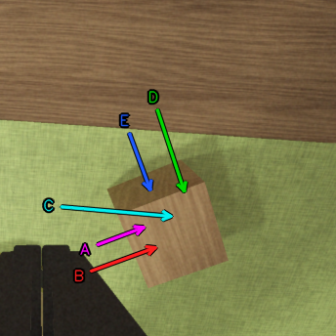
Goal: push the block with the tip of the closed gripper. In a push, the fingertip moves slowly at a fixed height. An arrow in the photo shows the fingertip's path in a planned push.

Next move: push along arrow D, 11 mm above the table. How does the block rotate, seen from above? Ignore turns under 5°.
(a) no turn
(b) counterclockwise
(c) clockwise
c
